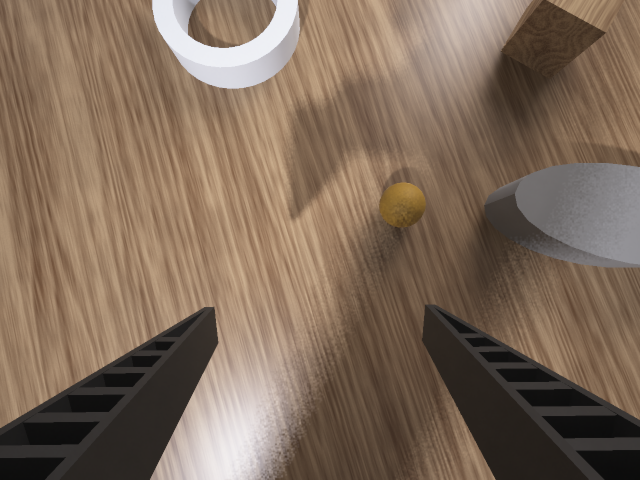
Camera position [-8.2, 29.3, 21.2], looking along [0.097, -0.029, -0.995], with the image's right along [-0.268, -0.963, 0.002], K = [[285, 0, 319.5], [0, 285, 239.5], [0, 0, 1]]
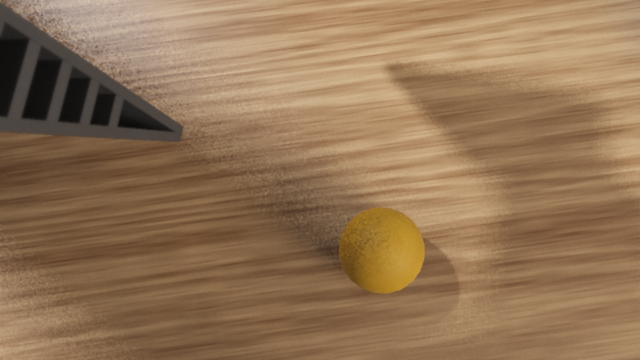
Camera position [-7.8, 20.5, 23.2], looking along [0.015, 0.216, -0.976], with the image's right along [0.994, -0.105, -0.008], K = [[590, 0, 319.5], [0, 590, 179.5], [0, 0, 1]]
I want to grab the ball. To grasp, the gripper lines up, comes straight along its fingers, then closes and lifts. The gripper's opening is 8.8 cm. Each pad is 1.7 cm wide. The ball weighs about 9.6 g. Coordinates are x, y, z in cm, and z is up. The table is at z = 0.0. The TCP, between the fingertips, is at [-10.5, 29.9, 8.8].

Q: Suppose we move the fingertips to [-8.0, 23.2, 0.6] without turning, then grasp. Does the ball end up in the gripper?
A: No.
